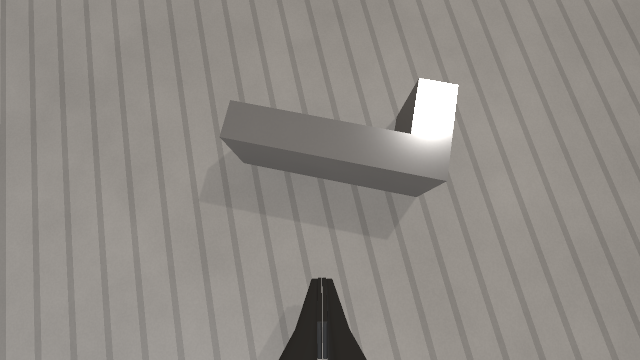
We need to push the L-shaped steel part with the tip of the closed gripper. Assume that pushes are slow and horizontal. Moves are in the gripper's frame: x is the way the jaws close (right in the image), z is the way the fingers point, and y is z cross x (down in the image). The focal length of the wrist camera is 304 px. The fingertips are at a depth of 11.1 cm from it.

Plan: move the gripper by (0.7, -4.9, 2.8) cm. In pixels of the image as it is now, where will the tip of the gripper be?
(339, 145)

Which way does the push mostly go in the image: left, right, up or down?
up

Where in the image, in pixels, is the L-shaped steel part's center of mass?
(352, 148)

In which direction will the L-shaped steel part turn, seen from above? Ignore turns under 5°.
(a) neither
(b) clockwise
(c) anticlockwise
b

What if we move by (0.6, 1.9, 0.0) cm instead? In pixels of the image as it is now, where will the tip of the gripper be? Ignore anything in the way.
(337, 336)
